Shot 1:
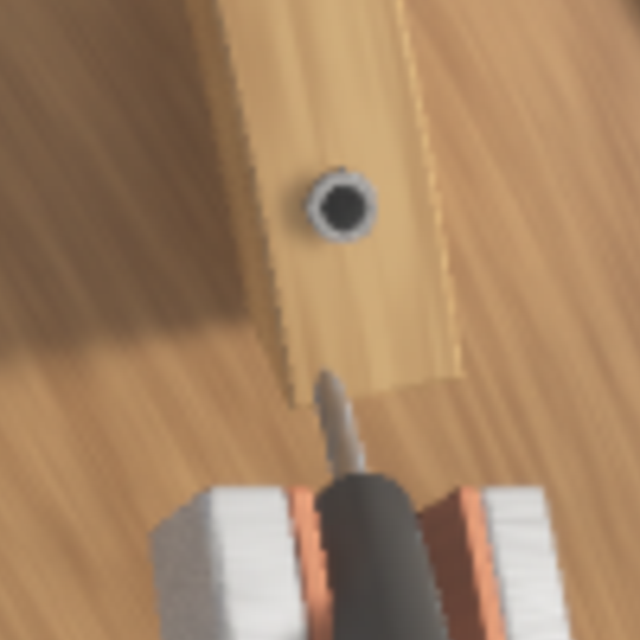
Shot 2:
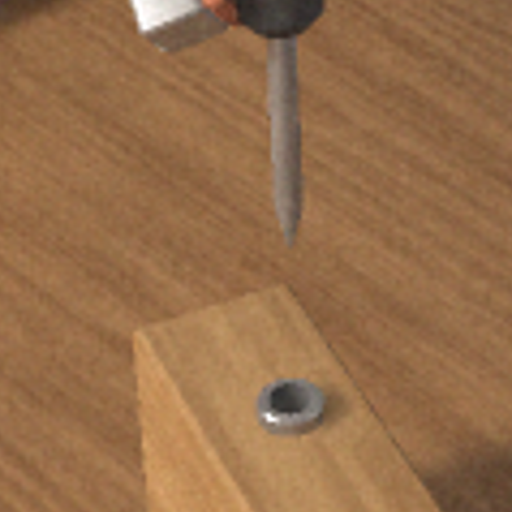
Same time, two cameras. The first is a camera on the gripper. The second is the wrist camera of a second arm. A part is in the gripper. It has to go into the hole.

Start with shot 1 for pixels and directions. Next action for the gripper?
Tilt the part's back end 11° up in the image, pivoting on its tip. Shift the part 2 mm right and 16 mm up in the image. Then push it straight in.
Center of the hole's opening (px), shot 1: (344, 208)
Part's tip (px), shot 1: (323, 367)
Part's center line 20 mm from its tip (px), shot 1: (346, 461)
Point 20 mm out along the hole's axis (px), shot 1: (377, 244)
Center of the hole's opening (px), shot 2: (290, 398)
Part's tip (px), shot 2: (290, 246)
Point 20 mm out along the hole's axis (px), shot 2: (286, 273)
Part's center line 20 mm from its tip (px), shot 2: (284, 96)
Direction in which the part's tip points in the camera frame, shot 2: [0.08, 0.76, 0.65]
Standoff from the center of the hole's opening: 11 mm
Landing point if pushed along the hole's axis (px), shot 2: (292, 312)
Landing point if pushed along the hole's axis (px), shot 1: (309, 342)
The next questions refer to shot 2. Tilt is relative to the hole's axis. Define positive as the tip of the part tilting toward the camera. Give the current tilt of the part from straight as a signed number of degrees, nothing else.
11
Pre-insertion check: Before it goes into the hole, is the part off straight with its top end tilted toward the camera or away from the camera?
Its top end is tilted 11° away from the camera.
